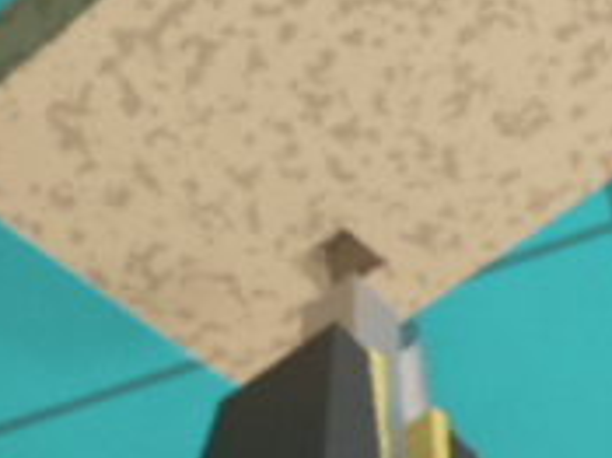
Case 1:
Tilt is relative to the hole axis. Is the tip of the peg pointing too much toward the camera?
No
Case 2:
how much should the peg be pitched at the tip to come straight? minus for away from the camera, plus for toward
+9°
